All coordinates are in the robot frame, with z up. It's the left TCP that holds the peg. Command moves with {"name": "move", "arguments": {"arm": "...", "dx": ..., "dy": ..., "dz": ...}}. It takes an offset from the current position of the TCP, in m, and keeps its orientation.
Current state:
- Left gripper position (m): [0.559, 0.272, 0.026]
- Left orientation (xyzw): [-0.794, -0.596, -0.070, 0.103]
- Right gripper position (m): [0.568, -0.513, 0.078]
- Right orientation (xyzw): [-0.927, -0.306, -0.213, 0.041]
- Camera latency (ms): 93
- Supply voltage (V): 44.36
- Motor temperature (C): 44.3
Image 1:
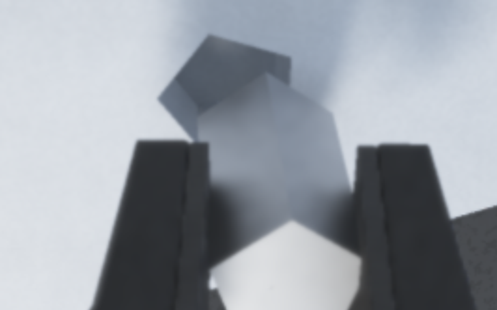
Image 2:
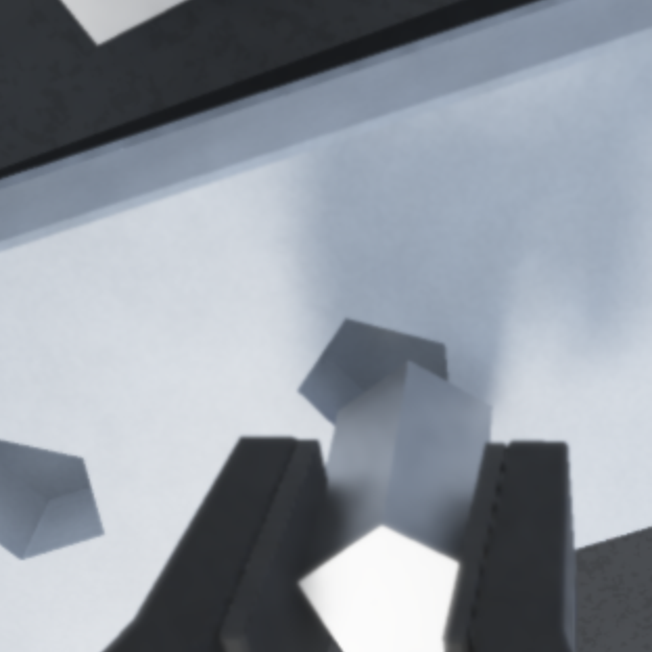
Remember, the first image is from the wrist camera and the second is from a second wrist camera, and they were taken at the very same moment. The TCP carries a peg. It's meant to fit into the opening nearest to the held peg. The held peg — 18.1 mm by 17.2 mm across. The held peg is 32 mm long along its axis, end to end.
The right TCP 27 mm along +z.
{"name": "move", "arguments": {"arm": "right", "dx": 0.000, "dy": 0.000, "dz": 0.027}}
